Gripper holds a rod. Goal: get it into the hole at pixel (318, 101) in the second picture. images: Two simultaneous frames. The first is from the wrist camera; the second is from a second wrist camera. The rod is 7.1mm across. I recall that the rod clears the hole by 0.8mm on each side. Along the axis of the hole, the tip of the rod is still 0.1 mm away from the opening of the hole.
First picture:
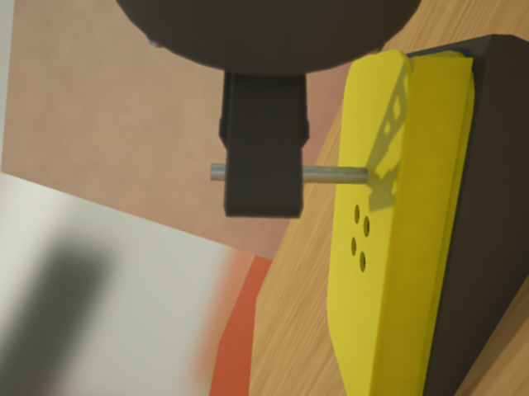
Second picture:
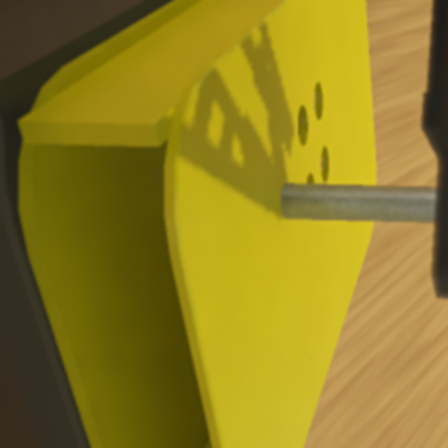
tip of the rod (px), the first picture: [365, 175]
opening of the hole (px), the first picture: [362, 261]
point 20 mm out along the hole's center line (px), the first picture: [314, 260]
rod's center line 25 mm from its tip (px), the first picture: [304, 174]
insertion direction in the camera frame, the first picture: [1.00, 0.02, 0.02]
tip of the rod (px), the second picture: [285, 201]
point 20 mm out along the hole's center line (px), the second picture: [406, 103]
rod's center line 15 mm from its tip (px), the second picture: [363, 203]
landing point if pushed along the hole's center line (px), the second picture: [285, 201]
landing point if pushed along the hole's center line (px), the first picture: [365, 175]
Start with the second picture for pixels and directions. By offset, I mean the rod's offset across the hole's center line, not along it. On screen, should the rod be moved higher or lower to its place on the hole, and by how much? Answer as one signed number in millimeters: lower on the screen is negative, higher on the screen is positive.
+21 mm
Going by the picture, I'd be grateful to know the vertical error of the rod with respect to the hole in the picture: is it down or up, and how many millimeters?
Down, 21 mm
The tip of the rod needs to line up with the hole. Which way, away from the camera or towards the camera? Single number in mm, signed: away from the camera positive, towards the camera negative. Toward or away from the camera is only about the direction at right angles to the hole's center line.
29
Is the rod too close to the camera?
Yes.
